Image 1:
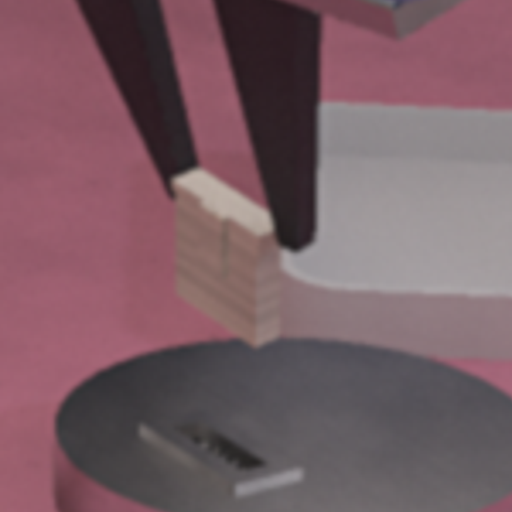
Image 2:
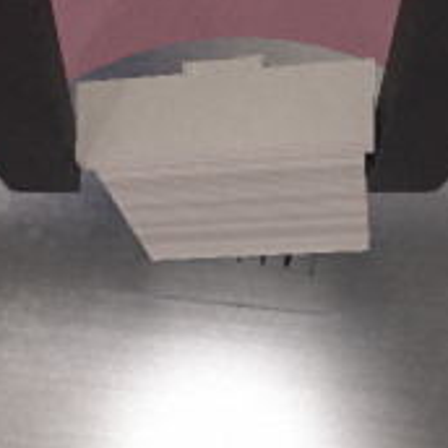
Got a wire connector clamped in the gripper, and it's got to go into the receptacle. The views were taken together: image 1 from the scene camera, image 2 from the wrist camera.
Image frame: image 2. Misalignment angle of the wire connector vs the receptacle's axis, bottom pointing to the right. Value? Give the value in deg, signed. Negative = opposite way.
8
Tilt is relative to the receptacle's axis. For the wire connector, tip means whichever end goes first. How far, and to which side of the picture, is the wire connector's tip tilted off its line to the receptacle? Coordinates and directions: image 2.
8° to the right
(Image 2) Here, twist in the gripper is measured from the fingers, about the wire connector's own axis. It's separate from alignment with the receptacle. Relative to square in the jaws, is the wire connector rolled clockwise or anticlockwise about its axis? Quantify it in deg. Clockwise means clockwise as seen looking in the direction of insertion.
Clockwise, 1°
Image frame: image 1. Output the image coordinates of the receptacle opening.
(220, 445)
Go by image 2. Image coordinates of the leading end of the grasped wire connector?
(259, 228)
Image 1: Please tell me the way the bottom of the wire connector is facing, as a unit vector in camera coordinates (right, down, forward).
[-0.10, 0.80, 0.60]
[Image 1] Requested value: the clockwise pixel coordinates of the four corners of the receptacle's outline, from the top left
(172, 427), (200, 421), (269, 464), (242, 471)
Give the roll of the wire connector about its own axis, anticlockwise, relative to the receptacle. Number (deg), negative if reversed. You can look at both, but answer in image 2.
6
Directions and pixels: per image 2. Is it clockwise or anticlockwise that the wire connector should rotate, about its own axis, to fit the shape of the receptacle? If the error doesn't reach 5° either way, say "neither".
Clockwise
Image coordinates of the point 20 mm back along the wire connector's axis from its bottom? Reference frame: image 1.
(228, 218)
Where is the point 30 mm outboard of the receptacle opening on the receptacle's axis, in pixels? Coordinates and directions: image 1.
(226, 286)
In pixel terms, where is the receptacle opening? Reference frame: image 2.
(227, 242)
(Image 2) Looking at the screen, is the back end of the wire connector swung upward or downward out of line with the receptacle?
upward
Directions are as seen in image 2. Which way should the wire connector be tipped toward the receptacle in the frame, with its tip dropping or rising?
rising
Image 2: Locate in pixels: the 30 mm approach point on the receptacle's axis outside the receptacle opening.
(224, 171)
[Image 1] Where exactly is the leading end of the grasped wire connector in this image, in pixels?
(227, 316)
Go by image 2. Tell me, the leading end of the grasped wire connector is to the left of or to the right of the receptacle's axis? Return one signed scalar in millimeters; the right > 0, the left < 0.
3.3
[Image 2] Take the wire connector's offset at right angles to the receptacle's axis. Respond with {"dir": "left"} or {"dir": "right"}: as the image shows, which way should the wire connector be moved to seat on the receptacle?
{"dir": "left"}
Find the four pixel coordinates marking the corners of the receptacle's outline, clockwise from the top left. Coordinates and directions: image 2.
(140, 208), (319, 226), (313, 276), (135, 257)
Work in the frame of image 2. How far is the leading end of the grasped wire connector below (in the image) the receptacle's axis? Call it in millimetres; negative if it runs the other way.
3.3
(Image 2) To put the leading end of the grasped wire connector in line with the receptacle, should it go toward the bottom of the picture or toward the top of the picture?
Up
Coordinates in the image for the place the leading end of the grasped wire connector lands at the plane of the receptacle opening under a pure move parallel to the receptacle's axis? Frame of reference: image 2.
(255, 271)
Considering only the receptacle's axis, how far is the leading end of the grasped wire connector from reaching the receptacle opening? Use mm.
22.5 mm
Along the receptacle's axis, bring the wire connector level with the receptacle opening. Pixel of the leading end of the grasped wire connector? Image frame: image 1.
(222, 435)
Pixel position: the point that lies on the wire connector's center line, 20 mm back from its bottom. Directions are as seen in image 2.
(227, 131)
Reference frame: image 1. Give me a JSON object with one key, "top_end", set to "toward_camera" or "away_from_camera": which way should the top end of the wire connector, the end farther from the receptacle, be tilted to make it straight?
{"top_end": "away_from_camera"}
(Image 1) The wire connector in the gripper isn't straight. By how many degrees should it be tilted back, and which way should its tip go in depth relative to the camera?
12°, tip toward the camera
